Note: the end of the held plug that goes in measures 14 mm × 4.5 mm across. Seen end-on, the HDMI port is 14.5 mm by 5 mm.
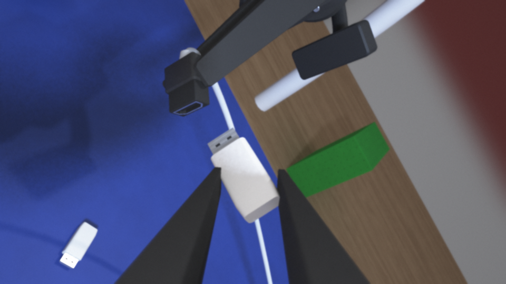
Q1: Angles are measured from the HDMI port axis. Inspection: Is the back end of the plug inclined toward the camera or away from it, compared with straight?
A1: The back end is inclined 24° toward the camera.
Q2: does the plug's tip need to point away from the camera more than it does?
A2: no
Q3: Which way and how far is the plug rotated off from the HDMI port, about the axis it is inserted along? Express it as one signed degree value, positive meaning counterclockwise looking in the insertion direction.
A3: -24°
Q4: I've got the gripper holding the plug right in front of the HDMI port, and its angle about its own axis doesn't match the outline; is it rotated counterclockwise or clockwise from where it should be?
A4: It's rotated 24° clockwise from where it should be.
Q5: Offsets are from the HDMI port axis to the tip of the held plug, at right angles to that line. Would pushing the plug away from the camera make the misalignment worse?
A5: Yes
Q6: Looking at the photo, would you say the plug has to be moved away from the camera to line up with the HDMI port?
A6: No
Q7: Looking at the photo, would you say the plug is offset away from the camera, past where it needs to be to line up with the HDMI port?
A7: Yes
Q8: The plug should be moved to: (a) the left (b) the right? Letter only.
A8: a
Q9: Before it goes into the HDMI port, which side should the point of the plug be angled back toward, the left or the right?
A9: It should be angled back toward the right.
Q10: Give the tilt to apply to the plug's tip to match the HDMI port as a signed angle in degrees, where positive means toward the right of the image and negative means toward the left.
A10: +18°
